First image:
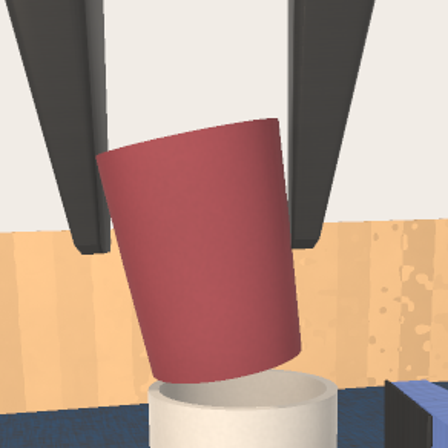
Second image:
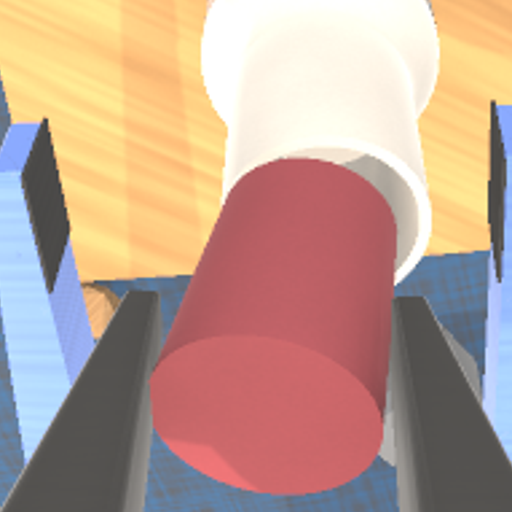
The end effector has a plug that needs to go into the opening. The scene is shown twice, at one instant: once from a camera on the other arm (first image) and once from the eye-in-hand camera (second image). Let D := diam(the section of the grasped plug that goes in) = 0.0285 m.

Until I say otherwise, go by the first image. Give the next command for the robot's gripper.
Tilt the plug's tail end 9° right and 3° away from the camera, pivoting on its leading end. Shift the plug 3 mm right and 2 mm towards the camera. Then guide it straight in.
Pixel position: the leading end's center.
[226, 359]
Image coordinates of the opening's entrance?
[241, 386]
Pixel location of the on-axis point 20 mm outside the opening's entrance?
[240, 270]
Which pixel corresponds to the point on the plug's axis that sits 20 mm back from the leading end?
[205, 246]
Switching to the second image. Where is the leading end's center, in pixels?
[309, 229]
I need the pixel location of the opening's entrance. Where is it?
[326, 225]
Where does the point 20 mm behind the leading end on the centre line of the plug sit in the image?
[286, 323]
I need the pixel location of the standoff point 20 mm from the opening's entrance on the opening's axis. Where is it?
[328, 311]
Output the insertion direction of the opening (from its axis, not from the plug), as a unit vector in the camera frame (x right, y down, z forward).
[0.00, -0.50, 0.87]
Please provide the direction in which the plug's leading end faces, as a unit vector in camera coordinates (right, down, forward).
[0.16, -0.54, 0.83]
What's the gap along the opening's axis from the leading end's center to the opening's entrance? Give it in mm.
4 mm
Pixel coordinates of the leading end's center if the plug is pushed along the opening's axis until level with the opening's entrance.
[309, 212]
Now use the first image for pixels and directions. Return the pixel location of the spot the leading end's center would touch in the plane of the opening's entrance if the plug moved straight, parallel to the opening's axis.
[226, 383]
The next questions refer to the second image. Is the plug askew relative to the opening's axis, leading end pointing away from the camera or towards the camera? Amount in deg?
3° towards
